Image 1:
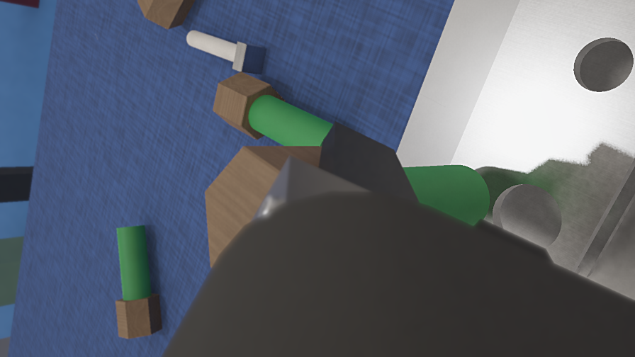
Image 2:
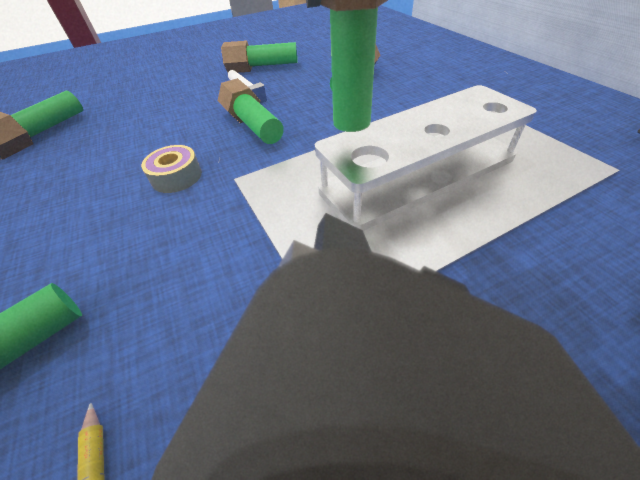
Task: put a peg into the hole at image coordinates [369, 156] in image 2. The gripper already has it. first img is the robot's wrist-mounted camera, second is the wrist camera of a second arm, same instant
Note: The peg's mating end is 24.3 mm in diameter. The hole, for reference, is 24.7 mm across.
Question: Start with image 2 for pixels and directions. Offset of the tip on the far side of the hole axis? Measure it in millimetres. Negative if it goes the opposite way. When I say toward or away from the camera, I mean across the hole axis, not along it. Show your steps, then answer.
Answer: Image 2: tip at [351, 122], hole at [369, 156]
Image 1: tip at [457, 198], hole at [525, 218]
Let g be the gap along the axis, d the offset away from image 2's camera, and s the offset to the right in image 2
s ≈ -12.5 mm
In image 2 it looks 21.0 mm out along the axis: 0.83 g + 0.56 d + 0.02 s = 21.0
In image 1 it looks -13.3 mm across the axis (down is positive): -0.98 d - 0.18 s = -13.3
Solving: g = 14.9 mm, d = 15.9 mm
Answer: +15.9

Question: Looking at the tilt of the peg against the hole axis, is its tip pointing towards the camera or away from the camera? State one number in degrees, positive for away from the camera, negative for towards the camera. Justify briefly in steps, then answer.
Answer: If it were straight, the peg would be seen about 62° from end-on
It's seen about 62° from end-on
Its rear end leans 62 - 62 = 0°
Answer: 0

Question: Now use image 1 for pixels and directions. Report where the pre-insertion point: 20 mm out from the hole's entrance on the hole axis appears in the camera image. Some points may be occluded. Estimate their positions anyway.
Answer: [502, 224]

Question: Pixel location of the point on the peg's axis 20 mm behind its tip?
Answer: [428, 202]

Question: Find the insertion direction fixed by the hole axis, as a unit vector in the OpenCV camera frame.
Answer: [0.69, -0.04, 0.73]

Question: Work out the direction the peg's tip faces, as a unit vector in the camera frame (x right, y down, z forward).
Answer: [0.69, -0.04, 0.73]

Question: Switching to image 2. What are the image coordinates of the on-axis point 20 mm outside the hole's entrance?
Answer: [371, 127]

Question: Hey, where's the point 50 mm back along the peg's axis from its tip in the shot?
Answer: [353, 34]

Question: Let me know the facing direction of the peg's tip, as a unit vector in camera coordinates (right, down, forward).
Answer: [0.06, 0.66, 0.75]

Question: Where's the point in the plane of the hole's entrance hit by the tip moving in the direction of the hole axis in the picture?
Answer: [351, 142]

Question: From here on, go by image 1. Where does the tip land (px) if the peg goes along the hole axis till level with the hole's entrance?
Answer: [476, 195]

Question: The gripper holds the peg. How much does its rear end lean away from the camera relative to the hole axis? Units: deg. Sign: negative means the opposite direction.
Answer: 0
